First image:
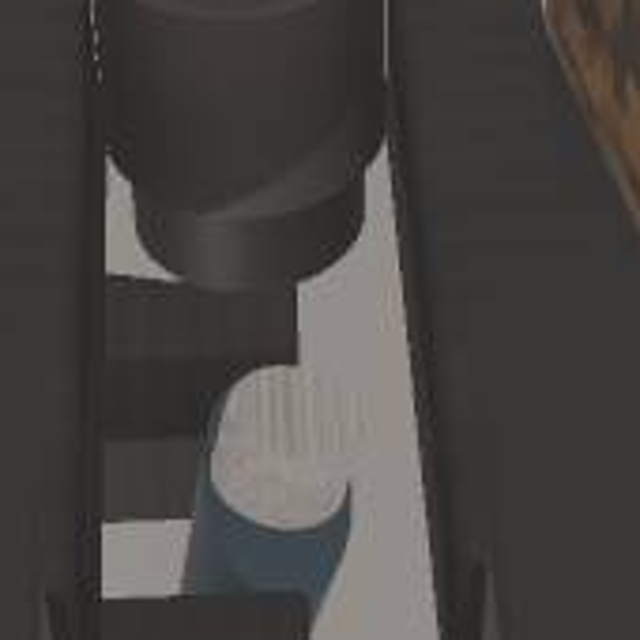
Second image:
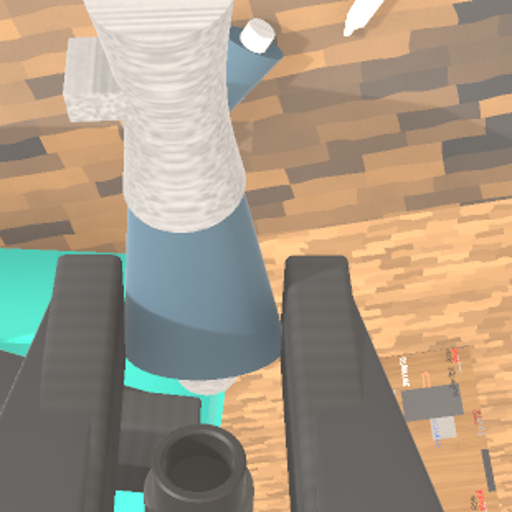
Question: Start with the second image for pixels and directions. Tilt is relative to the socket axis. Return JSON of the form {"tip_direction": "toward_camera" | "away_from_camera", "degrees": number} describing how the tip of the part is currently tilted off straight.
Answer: {"tip_direction": "away_from_camera", "degrees": 14}
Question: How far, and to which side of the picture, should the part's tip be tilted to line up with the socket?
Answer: 4° to the left
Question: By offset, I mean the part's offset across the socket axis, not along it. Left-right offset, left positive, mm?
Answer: -1.3 mm
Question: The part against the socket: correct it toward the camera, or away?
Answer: toward the camera
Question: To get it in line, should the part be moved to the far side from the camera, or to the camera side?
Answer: To the camera side, 2.7 mm.
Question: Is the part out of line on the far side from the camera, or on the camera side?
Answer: On the far side from the camera, 2.7 mm.
